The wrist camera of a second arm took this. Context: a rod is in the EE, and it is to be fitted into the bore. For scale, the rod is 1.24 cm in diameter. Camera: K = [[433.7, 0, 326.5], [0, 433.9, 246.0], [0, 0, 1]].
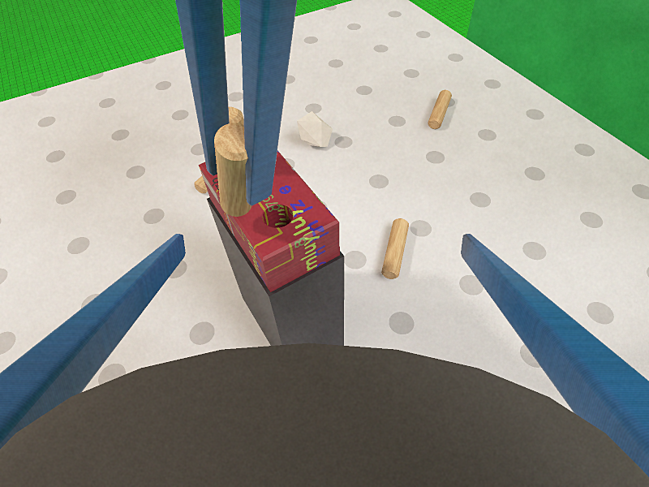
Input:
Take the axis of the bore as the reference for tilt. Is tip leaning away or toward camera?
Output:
away
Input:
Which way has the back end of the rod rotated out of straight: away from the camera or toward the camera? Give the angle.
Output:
Toward the camera, 22.7°
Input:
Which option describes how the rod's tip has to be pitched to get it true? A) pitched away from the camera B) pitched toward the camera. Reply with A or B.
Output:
B
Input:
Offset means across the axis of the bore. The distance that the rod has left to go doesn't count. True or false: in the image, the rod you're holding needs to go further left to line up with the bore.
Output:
False
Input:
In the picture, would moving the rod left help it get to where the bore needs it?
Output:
No
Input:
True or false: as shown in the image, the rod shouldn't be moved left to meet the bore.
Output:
True
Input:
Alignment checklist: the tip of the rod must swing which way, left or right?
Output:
right
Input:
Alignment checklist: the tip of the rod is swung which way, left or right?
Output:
left
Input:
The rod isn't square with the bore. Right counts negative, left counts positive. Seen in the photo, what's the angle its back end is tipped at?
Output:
-7.1°
